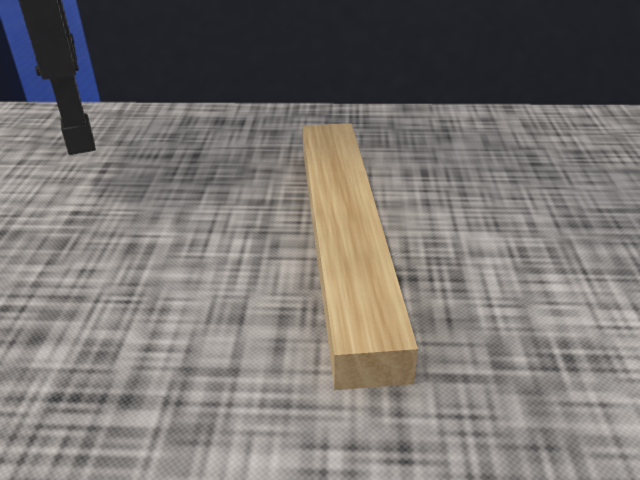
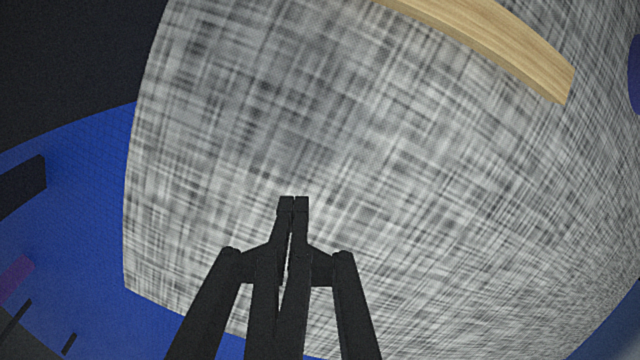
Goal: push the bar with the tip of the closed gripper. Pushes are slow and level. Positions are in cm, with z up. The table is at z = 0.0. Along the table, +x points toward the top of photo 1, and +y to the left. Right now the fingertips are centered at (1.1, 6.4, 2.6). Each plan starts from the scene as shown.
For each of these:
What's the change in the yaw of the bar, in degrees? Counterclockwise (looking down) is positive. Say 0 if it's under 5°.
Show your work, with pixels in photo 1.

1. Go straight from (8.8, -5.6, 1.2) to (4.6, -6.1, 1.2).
Center of mass: (345, 224)
Path: (314, 108) to (323, 138)
The line of the push goes through the center of mass.
That leaves almost no lever to turn it.
Answer: 0

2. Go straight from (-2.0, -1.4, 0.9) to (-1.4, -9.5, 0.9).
Center of mass: (345, 224)
Path: (227, 205) to (390, 196)
Looking along the push, its line passes 2.2 cm left of the center of mass.
Pushing on the left turns it clockwise.
Answer: -30

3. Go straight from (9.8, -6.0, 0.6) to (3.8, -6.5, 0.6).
Center of mass: (345, 224)
Path: (320, 111) to (329, 154)
The line of the push goes through the center of mass.
That leaves almost no lever to turn it.
Answer: 0

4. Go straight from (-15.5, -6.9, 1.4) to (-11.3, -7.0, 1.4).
Center of mass: (345, 224)
Path: (349, 428) to (347, 331)
The line of the push goes through the center of mass.
That leaves almost no lever to turn it.
Answer: 0
